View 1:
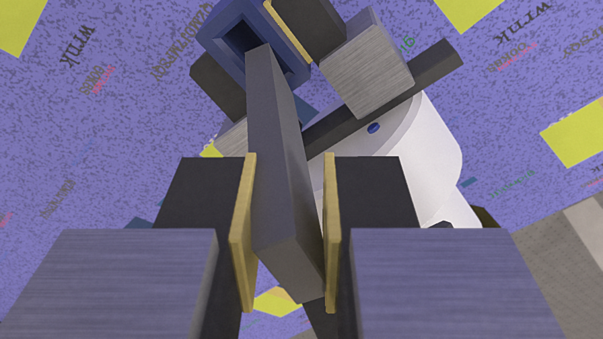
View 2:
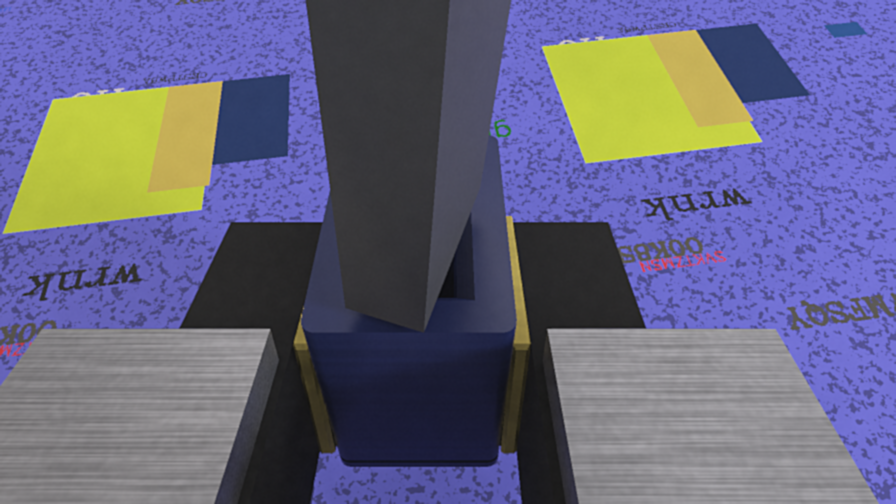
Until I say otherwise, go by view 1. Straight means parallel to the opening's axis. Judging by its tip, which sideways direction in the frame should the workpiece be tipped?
Right
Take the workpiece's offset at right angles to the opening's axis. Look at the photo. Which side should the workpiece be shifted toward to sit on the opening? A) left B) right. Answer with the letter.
A
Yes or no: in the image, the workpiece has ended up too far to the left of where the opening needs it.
No
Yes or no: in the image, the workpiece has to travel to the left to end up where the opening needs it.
Yes
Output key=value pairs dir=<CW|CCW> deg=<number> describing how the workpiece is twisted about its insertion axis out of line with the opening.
dir=CW deg=17
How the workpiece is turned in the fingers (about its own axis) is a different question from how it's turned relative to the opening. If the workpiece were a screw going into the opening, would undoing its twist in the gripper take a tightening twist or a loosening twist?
It would take a tightening twist of 20 degrees.
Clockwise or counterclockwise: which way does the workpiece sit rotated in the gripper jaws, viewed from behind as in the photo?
Counterclockwise
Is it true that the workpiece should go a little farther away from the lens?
No
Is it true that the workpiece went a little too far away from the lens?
Yes
